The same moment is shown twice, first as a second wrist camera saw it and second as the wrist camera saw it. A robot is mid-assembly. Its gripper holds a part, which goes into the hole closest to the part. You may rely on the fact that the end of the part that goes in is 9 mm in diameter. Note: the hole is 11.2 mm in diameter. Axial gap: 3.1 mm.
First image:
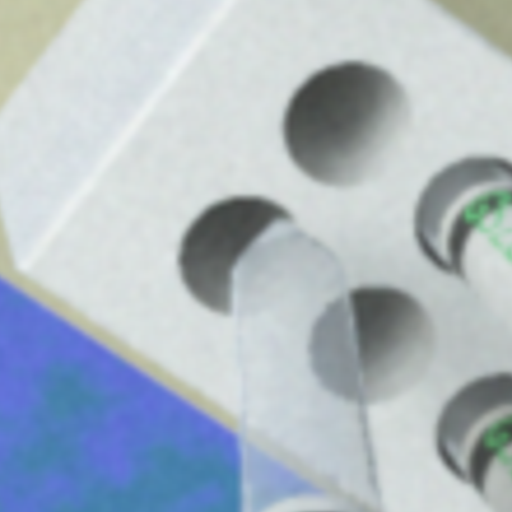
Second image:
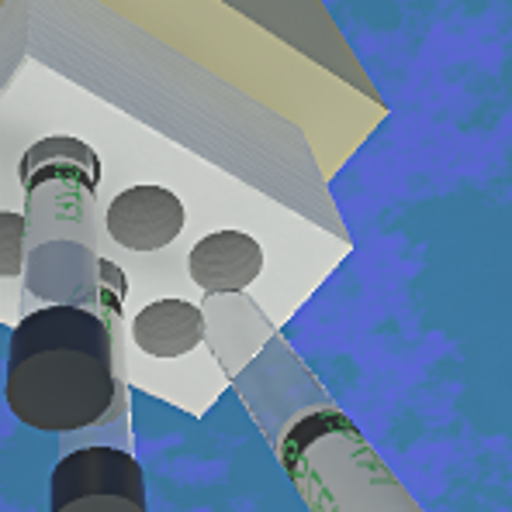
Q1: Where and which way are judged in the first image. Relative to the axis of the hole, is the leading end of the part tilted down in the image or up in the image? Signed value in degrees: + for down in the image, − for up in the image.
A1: -11.5
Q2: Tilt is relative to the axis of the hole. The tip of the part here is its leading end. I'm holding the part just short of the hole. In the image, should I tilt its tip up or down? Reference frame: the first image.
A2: Down
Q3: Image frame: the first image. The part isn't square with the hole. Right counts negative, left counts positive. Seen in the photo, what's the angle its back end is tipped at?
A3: 9.7°
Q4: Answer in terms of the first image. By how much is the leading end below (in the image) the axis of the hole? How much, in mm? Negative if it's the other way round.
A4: -3.4
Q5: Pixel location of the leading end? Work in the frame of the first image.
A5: [283, 231]
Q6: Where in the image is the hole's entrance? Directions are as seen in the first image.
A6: [242, 256]
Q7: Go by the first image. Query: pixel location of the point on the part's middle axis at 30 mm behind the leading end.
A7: [307, 457]
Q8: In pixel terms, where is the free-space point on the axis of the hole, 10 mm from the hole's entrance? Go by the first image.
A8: [270, 301]
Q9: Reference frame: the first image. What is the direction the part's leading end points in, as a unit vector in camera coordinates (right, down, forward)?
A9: [0.15, -0.43, 0.89]
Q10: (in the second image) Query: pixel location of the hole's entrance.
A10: [225, 262]
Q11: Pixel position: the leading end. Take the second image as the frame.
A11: [210, 294]
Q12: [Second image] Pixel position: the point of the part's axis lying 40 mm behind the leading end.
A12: [316, 442]
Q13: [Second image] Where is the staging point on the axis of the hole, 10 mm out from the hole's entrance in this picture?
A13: [235, 303]
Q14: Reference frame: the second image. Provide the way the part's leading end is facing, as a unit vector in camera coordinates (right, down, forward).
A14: [-0.27, -0.25, 0.93]
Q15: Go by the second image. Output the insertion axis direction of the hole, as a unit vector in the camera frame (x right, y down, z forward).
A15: [-0.10, -0.45, 0.89]
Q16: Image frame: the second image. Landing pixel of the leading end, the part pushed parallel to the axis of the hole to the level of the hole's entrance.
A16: [207, 281]
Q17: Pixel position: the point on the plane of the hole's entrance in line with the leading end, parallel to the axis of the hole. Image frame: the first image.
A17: [274, 219]
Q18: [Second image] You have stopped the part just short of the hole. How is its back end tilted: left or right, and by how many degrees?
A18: Right, 11.8°
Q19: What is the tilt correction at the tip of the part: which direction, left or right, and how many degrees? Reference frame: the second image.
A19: Right, 11.8°
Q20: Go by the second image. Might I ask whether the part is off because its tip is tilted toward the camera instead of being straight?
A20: No
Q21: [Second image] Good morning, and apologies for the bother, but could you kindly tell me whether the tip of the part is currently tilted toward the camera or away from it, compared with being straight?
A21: Away
